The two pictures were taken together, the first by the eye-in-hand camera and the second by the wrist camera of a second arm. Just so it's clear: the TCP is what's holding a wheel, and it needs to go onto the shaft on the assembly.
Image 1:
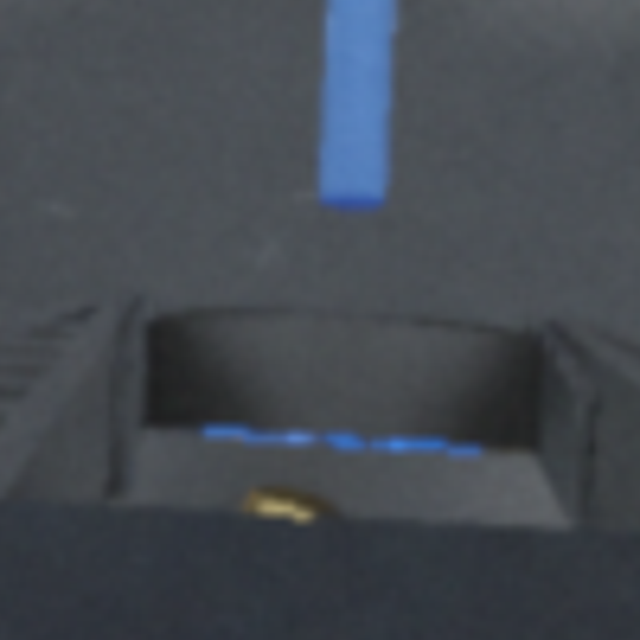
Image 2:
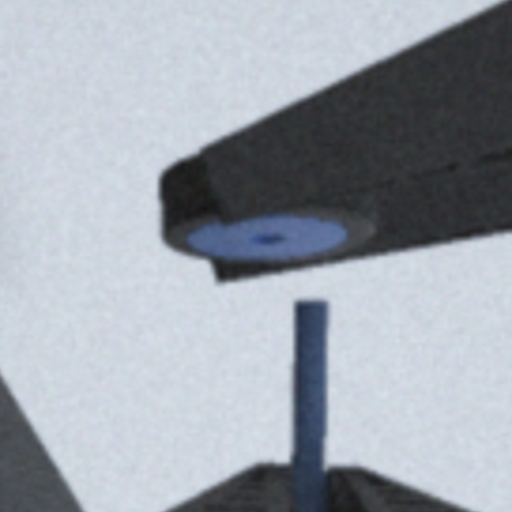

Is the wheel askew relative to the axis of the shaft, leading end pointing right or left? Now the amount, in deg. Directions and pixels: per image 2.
3° right
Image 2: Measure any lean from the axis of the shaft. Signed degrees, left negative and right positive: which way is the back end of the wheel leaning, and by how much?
-3°
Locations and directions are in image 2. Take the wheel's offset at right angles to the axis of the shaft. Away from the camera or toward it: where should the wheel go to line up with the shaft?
Away from it
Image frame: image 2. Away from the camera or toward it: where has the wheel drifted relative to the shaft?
Toward it
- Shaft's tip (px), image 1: [351, 201]
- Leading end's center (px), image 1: [345, 328]
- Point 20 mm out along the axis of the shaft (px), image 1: [342, 409]
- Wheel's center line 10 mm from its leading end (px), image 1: [339, 429]
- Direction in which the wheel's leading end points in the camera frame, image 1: [0.06, -0.99, 0.15]
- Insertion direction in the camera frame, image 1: [0.05, -0.98, 0.21]
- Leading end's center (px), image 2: [267, 239]
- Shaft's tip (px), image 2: [311, 302]
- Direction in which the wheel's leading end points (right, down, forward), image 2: [0.03, 0.99, -0.11]
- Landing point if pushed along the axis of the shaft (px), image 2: [266, 299]
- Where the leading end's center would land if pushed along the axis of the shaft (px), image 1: [350, 217]
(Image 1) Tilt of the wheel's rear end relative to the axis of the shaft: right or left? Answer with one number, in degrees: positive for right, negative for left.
-1
